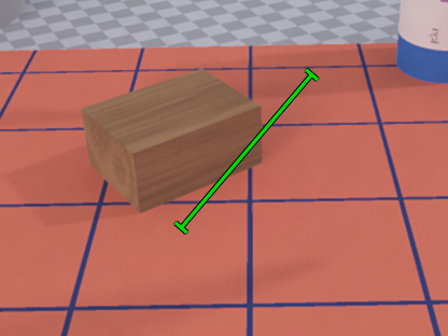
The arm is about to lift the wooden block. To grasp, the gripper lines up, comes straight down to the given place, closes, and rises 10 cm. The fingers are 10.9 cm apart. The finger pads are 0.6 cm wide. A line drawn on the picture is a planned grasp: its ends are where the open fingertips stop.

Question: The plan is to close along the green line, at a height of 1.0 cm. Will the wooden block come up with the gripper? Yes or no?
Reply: No
